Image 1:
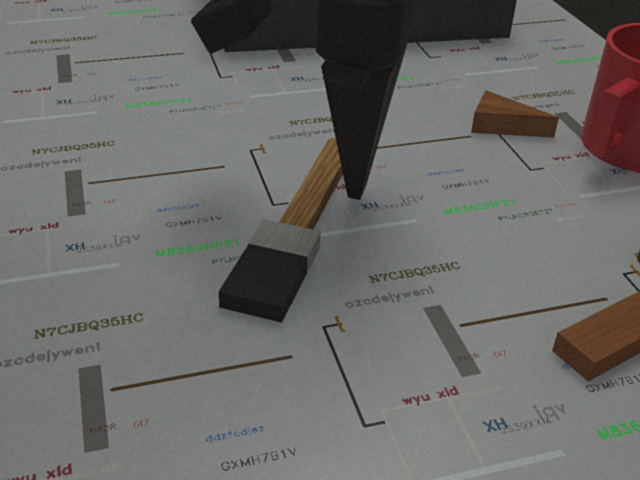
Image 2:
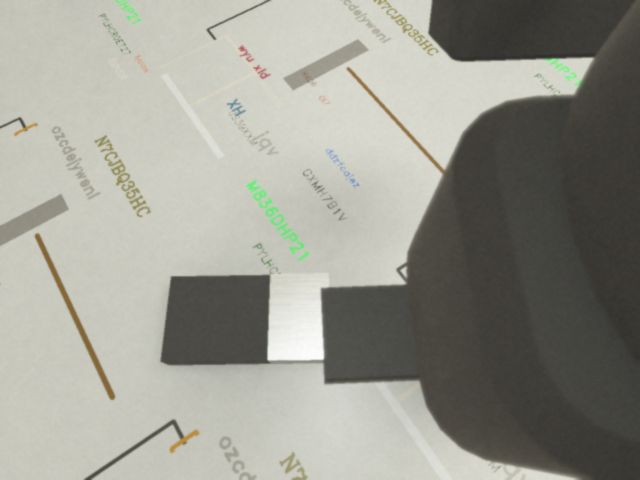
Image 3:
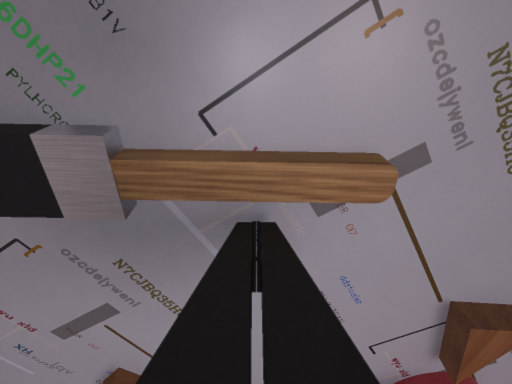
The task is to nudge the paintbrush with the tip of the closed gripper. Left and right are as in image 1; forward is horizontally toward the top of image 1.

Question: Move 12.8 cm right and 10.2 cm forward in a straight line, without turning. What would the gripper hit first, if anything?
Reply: The triangular wooden block
